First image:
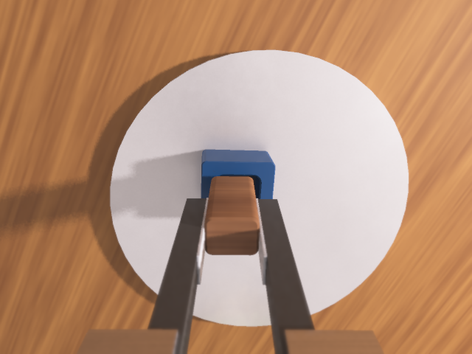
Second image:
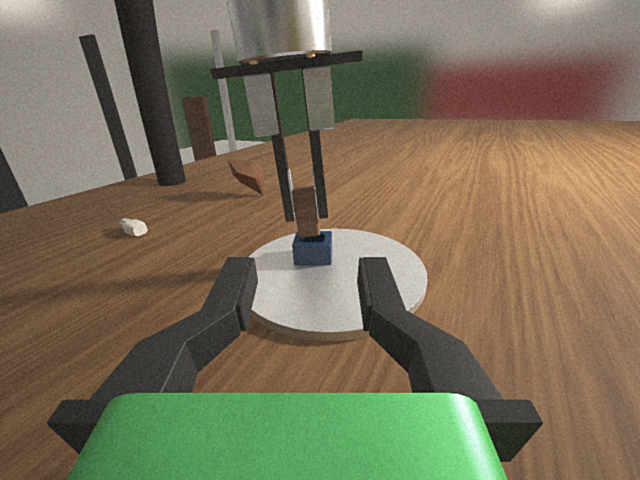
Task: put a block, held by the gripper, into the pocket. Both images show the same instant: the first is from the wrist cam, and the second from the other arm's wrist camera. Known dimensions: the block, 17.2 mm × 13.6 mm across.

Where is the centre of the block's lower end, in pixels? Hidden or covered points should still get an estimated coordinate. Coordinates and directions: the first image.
(232, 191)

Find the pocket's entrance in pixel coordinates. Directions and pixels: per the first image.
(237, 192)

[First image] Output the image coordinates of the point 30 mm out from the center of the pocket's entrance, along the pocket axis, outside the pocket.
(244, 226)

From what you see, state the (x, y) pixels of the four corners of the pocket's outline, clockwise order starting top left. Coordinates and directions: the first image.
(215, 175), (260, 176), (258, 209), (214, 208)

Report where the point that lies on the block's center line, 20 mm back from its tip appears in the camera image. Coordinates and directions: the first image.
(232, 212)

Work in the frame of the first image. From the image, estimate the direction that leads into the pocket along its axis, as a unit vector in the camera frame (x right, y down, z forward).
[-0.08, -0.34, 0.94]

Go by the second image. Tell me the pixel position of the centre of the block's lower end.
(309, 233)

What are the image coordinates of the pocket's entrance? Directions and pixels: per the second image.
(312, 237)

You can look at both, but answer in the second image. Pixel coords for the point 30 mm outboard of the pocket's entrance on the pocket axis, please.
(310, 203)

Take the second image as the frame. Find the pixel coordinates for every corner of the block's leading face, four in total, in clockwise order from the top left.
(300, 231), (319, 229), (318, 235), (299, 237)

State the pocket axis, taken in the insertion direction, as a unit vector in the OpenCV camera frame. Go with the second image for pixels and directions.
[0.04, 0.90, 0.44]

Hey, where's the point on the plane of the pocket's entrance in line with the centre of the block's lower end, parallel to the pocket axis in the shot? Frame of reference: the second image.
(309, 236)

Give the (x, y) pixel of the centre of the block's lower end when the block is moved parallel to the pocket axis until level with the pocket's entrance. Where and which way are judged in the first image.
(231, 188)

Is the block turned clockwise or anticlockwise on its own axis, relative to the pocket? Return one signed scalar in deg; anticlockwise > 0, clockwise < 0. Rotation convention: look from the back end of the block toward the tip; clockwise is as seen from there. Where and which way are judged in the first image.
2

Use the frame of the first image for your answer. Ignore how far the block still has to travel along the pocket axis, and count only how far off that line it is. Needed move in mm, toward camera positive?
-2 mm

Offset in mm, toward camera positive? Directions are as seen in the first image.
2 mm

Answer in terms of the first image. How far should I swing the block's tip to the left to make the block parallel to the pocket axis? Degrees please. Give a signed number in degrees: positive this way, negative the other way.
4

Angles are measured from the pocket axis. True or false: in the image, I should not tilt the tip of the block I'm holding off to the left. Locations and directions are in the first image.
False

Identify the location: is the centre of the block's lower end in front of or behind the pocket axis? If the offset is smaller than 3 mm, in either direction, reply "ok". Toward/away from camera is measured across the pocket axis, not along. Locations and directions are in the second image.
ok
